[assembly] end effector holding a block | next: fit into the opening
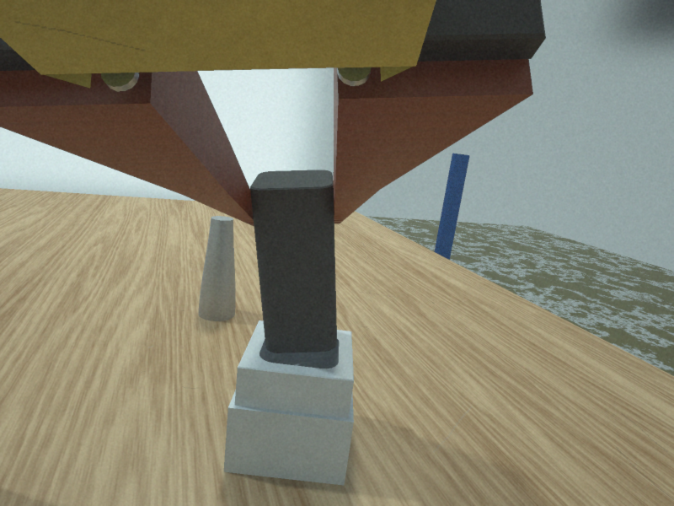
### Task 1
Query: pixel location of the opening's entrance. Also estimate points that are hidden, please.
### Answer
[301, 346]

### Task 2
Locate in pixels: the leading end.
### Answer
[302, 333]

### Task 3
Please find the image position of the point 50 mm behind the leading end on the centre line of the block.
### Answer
[296, 222]

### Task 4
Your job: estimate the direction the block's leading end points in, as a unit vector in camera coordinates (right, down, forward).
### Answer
[0.02, 0.92, 0.38]

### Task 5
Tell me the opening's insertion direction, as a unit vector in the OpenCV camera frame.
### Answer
[-0.12, 0.96, 0.25]

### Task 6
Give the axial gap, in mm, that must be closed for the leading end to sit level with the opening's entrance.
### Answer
4 mm

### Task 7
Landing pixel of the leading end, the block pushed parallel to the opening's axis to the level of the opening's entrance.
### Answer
[301, 340]

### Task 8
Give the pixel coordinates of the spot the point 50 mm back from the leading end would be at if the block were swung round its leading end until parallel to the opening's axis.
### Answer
[315, 219]

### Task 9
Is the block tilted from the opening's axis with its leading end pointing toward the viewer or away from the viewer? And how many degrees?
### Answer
away, 8°

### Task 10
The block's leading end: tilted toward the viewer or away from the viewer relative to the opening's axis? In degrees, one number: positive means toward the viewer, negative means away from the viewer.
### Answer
-8

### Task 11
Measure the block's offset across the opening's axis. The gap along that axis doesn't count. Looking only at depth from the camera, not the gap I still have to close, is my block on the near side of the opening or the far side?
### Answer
It's on the far side.

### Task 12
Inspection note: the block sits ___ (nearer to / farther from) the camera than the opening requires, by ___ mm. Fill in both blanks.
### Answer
Farther from, 6 mm
